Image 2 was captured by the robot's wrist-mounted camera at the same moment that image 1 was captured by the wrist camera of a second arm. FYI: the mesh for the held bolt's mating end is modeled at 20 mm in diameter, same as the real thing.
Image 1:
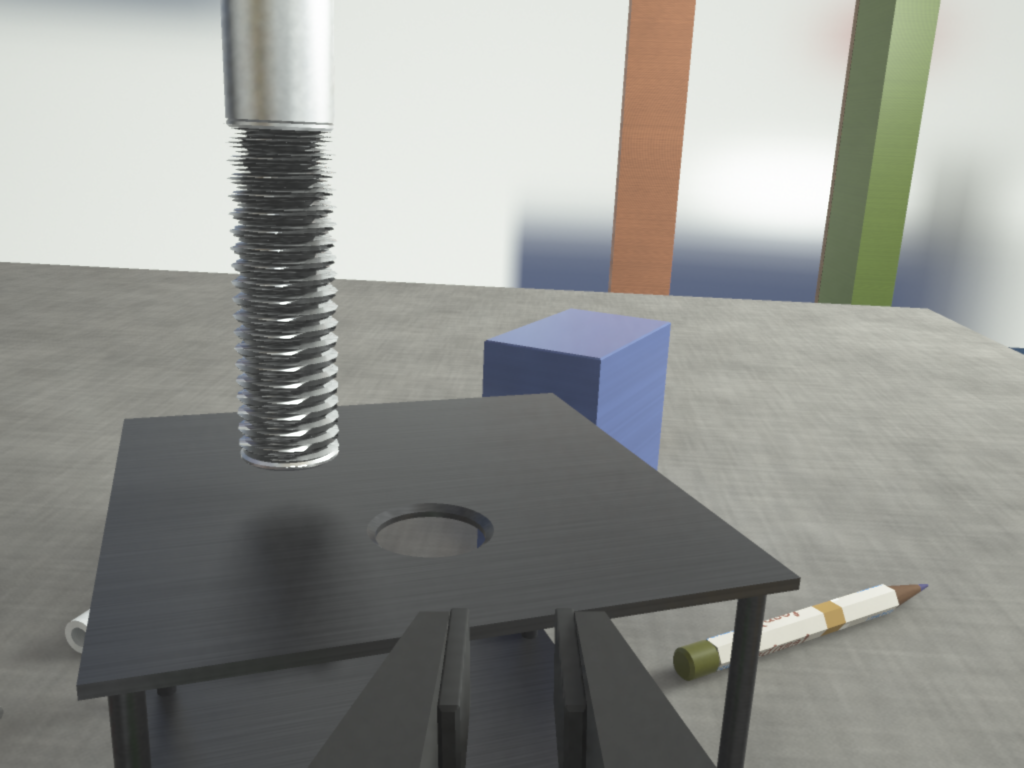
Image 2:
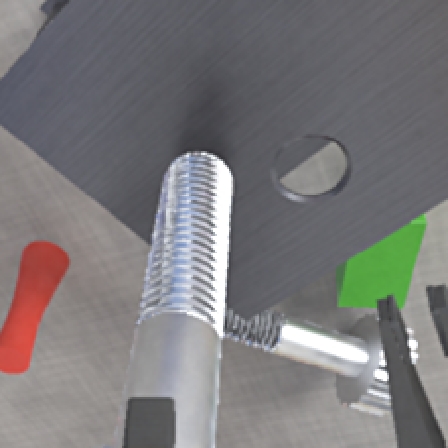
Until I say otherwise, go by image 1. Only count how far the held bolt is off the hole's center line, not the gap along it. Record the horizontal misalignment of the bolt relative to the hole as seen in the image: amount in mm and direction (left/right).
27.1 mm left
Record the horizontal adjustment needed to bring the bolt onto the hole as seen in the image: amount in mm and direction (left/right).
27.1 mm right
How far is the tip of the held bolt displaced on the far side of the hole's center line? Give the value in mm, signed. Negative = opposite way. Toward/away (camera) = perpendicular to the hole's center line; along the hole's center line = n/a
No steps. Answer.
19.0
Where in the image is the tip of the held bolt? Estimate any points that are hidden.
(290,454)
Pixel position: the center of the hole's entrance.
(430,528)
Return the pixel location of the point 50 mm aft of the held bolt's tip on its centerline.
(283,203)
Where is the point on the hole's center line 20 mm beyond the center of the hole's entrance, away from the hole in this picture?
(432,428)
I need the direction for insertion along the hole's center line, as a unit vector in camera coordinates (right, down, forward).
[-0.04, 0.96, 0.28]
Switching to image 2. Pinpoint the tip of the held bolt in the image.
(198,180)
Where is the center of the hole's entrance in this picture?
(311,170)
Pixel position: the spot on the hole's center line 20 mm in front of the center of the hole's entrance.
(314,209)
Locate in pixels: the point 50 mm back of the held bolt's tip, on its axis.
(183,296)
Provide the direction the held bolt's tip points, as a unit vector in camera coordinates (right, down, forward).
[0.07, -0.67, 0.73]
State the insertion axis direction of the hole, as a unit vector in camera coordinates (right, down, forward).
[0.07, -0.67, 0.73]
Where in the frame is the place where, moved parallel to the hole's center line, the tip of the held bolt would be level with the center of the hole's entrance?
(200,164)
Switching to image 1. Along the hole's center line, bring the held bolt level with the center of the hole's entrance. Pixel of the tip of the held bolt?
(291,493)
